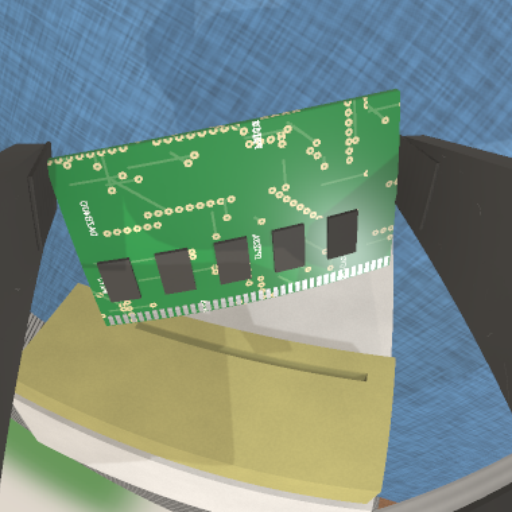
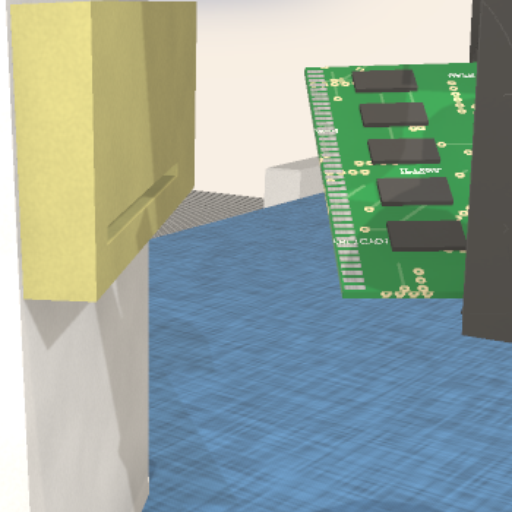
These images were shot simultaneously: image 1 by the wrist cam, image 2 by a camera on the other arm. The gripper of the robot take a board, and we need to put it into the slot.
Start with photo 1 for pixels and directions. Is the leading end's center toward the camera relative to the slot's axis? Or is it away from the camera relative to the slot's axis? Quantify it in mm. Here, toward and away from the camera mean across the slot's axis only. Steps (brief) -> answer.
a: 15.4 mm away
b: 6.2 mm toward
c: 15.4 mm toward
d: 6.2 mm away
Photo 1: leading end at [252, 300], slot at [248, 355]
Photo 2: leading end at [320, 168], slot at [148, 196]
Let g be the gap along the axis, d the offset away from photo 1's camera, and s the offset to the right in photo 1
s ≈ -1.2 mm
In photo 1 it looks 14.9 mm out along the axis: 0.56 g + 0.83 d + 0.01 s = 14.9
In photo 2 it looks 35.0 mm out along the axis: 0.98 g + 0.06 d - 0.17 s = 35.0
Solving: g = 35.9 mm, d = -6.2 mm
Final answer: b

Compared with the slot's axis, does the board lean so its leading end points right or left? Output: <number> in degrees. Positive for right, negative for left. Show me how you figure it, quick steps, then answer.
Leading end at [252, 300]
50 mm back along its center line: [230, 131]
If it were straight, that would be at [267, 134]
The difference has a component of 38.3 px left
At about 4.86 px/mm, that's 38.3 / 4.86 = 7.9 mm
Its rear end leans asin(7.9 / 50) = 9° that way, so its leading end points right
Final answer: 9

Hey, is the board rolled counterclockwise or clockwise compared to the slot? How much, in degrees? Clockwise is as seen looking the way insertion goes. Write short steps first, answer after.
Across its leading end, its midline runs from [112, 323] to [382, 265]
Matched to the slot, that would run from [128, 282] to [395, 309]
So it's rolled about 26° counterclockwise
Final answer: 26° counterclockwise

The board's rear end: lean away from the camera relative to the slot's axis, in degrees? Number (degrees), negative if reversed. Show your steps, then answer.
If it were straight, the board would be seen about 41° from end-on
It's seen about 43° from end-on
Its rear end leans 43 - 41 = 2° away from the camera, so its leading end points toward the camera
Final answer: 2
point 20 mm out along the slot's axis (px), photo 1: [253, 319]
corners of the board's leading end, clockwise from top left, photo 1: [113, 321], [381, 264], [383, 267], [112, 325]
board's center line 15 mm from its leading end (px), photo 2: [396, 166]
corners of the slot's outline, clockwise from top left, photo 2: [107, 226], [177, 161], [177, 175], [107, 245]
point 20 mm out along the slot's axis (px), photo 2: [242, 197]
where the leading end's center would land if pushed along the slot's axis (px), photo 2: [148, 167]
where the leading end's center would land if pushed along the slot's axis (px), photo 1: [242, 369]

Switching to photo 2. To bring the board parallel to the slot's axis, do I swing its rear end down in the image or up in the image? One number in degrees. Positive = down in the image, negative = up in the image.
1

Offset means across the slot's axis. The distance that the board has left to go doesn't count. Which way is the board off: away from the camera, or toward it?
toward

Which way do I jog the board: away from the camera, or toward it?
away
